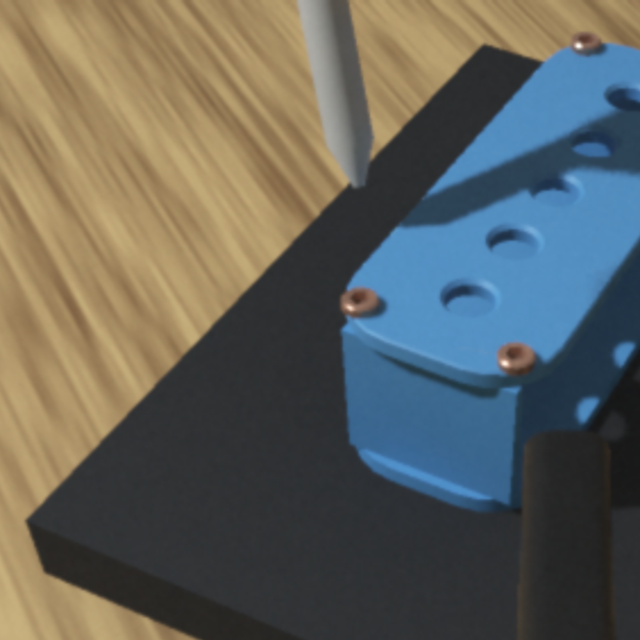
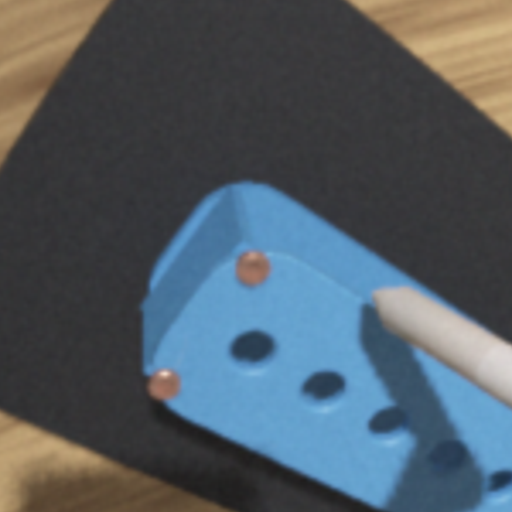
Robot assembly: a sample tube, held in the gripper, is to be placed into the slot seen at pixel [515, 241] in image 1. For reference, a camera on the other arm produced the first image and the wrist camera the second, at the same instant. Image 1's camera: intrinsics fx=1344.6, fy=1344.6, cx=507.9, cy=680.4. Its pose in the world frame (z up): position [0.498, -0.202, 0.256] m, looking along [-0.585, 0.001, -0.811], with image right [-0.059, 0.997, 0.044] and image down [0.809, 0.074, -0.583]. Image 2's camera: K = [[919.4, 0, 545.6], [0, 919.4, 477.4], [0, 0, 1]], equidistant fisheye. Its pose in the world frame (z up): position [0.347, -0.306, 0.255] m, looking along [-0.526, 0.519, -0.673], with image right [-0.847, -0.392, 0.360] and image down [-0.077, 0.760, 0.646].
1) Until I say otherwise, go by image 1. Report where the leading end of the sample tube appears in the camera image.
[358, 185]
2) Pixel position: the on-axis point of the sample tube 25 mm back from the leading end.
[328, 32]
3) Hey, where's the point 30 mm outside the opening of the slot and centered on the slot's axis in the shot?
[523, 85]
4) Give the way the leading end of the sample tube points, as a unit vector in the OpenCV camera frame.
[0.14, 0.81, 0.57]
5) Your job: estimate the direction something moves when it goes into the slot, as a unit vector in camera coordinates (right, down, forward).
[-0.04, 0.58, 0.81]
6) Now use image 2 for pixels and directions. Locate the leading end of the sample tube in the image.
[376, 294]
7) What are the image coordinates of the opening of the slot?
[324, 391]
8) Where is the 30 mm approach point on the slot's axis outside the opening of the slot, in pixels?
[354, 488]
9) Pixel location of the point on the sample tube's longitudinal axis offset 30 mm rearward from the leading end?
[481, 359]
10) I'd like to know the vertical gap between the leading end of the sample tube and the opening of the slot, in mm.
8.8 mm
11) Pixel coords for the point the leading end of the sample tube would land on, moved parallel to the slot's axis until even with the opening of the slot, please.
[366, 272]
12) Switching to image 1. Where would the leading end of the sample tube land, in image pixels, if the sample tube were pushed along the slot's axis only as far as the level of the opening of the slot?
[361, 228]
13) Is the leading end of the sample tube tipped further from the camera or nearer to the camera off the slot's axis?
Nearer
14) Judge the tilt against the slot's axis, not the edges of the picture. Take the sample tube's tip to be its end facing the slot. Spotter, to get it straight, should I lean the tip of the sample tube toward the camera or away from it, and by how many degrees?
Away from the camera, 20°
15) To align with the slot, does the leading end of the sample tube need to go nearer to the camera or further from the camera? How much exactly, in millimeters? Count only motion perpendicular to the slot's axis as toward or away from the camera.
Nearer, 2.8 mm
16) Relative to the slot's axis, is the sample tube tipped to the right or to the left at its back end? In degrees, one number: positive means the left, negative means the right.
+10
